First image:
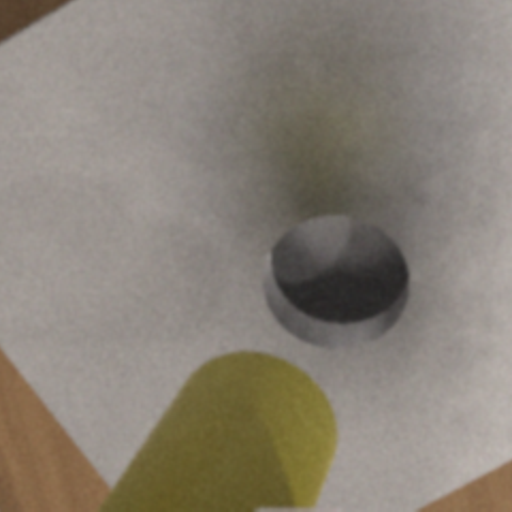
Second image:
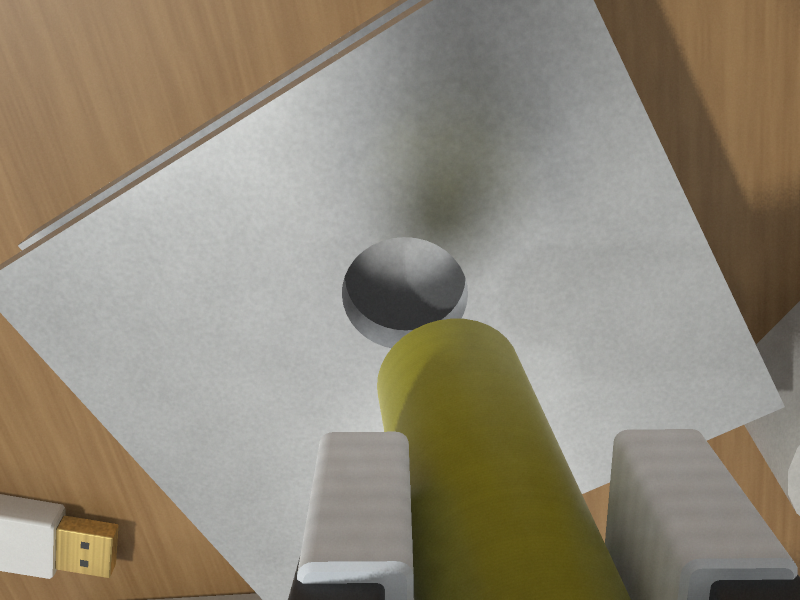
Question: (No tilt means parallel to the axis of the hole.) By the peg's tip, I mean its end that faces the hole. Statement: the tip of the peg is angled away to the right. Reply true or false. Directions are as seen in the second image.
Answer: false
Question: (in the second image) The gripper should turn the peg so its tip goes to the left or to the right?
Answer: So the tip goes to the right.
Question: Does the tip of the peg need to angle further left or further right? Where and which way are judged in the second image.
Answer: Further right
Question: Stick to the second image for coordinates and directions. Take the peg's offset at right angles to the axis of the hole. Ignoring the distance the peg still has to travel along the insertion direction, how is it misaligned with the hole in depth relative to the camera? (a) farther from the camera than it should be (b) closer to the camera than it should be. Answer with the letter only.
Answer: b
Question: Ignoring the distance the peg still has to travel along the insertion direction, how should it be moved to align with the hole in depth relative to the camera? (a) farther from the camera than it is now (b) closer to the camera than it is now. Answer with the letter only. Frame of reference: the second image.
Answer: a
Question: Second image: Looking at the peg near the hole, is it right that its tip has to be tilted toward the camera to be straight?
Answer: No
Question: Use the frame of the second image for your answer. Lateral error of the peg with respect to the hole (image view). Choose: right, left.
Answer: Right
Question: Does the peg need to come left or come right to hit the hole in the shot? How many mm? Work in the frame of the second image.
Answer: Left, 5.9 mm
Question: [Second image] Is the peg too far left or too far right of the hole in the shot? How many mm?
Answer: Right, 5.9 mm
